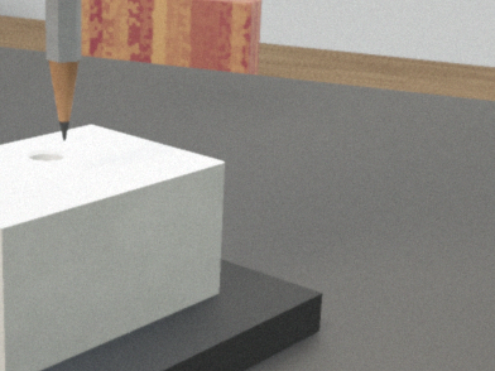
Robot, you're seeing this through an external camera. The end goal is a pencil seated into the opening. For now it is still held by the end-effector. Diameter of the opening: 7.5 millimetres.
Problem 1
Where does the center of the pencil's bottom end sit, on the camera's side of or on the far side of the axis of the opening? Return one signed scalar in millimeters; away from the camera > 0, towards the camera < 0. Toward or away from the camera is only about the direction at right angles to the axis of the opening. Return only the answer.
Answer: -13.0
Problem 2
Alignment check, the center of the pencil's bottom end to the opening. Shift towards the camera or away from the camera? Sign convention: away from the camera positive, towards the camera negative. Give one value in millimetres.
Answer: 13.0
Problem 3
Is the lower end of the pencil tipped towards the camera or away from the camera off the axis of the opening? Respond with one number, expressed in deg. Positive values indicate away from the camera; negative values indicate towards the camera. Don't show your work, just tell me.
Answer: 0
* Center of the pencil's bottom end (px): [64, 140]
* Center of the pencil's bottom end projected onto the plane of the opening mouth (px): [64, 173]
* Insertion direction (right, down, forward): [-0.06, 0.94, 0.34]
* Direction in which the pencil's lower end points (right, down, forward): [-0.06, 0.94, 0.34]
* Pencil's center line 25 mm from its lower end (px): [63, 17]
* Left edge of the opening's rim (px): [28, 155]
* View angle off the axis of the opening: 74°
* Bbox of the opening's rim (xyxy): [28, 150, 64, 160]
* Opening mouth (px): [46, 155]
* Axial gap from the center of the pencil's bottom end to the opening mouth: 6.9 mm
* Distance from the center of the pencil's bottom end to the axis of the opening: 13.5 mm
